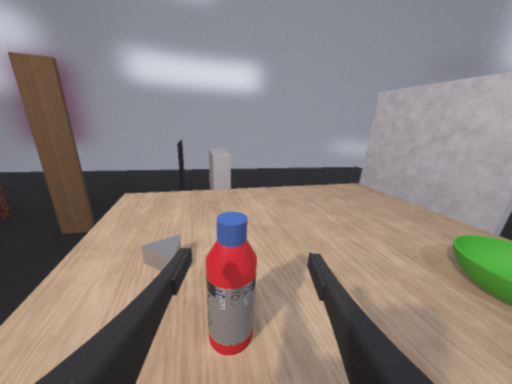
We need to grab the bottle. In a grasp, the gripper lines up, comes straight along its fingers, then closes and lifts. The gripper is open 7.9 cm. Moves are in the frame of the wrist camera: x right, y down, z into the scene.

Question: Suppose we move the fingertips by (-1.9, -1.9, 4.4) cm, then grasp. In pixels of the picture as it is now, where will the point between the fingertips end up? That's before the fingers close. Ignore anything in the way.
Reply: (230, 219)

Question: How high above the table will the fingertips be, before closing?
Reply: 14.2 cm

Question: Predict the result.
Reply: It's held firmly, and lifts cleanly.

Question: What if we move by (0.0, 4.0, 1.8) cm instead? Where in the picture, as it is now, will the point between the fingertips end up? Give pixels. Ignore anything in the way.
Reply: (250, 300)

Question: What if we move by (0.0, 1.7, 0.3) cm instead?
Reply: (250, 280)

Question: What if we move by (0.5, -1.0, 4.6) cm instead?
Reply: (257, 229)

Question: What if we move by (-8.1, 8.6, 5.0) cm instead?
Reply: (164, 332)
